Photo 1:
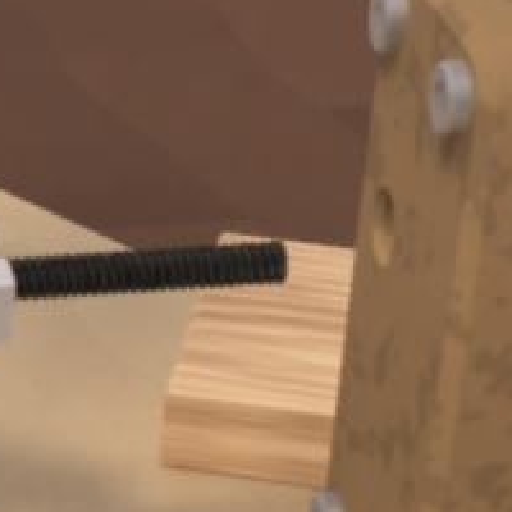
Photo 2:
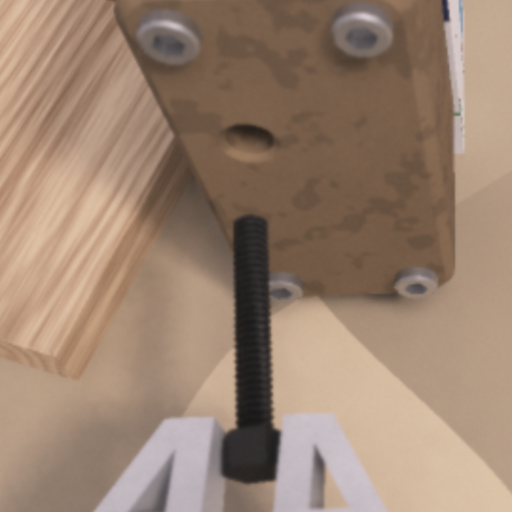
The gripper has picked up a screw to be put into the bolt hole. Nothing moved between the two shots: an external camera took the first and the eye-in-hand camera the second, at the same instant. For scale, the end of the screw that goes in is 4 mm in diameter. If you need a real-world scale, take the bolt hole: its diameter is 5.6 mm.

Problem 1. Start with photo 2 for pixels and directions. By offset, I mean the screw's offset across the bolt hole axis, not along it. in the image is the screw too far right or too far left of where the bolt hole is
too far right
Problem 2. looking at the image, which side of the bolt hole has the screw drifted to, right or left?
right
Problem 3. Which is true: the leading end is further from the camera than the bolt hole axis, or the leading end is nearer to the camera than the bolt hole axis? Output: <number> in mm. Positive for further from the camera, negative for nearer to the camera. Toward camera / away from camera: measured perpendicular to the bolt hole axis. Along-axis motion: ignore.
3
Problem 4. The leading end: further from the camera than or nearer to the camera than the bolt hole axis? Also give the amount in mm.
further, 3 mm
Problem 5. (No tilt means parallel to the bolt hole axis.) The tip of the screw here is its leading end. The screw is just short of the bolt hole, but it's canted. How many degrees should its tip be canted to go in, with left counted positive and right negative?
-6°
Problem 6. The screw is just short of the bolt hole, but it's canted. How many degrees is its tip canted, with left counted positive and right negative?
+6°
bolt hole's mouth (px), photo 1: [383, 226]
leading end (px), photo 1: [281, 261]
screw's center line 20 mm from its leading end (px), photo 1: [59, 276]
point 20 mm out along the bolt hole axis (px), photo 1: [157, 227]
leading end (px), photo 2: [250, 223]
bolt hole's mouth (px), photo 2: [249, 143]
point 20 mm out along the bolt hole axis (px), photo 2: [233, 294]
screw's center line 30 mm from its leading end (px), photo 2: [255, 470]
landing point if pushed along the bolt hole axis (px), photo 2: [256, 161]
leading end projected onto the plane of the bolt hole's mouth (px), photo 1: [379, 261]
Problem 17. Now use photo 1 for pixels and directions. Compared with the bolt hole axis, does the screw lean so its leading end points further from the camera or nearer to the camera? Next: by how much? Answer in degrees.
further, 5°
